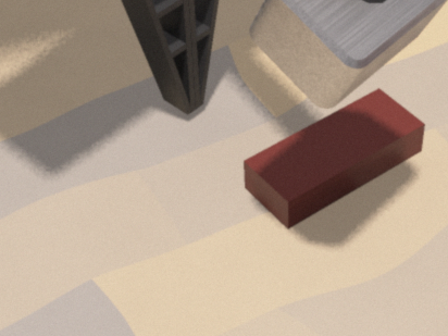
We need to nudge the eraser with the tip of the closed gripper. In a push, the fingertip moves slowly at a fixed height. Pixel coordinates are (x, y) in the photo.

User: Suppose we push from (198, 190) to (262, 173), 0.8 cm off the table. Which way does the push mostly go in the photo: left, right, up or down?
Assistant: right

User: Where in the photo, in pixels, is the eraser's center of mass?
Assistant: (335, 155)

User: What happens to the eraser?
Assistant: It slides along with almost no turn.
